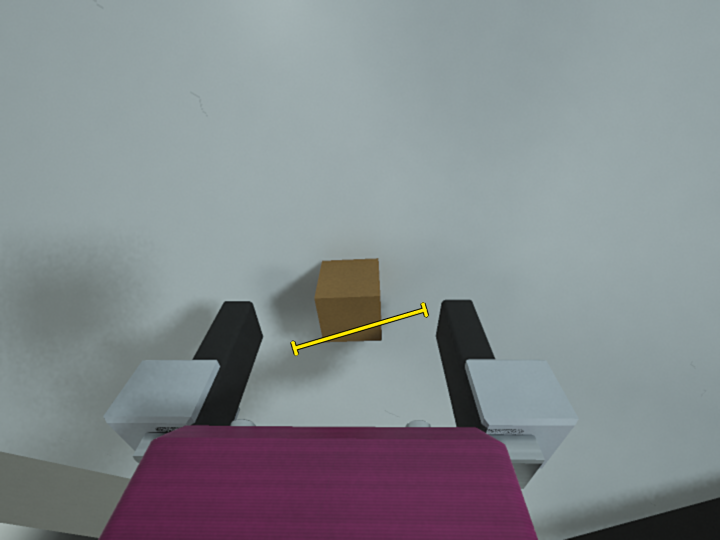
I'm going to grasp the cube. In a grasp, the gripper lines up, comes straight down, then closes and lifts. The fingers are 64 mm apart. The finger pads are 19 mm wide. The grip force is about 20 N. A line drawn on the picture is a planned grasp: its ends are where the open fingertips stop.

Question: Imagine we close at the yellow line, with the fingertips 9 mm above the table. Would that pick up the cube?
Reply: No.
